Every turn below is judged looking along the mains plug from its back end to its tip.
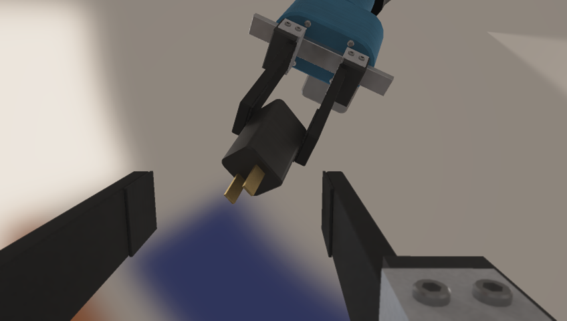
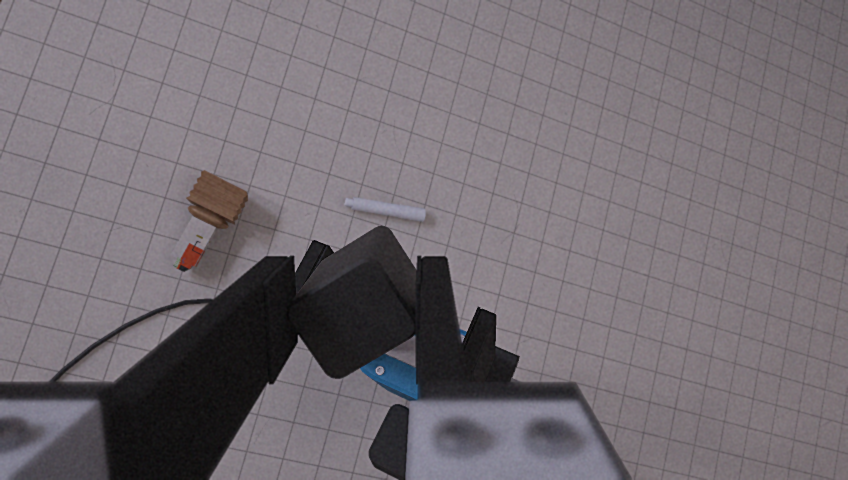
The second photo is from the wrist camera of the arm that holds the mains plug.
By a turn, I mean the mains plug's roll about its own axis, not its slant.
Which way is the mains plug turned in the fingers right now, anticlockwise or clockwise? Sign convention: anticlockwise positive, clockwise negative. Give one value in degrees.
32
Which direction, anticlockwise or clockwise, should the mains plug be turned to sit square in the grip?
Clockwise
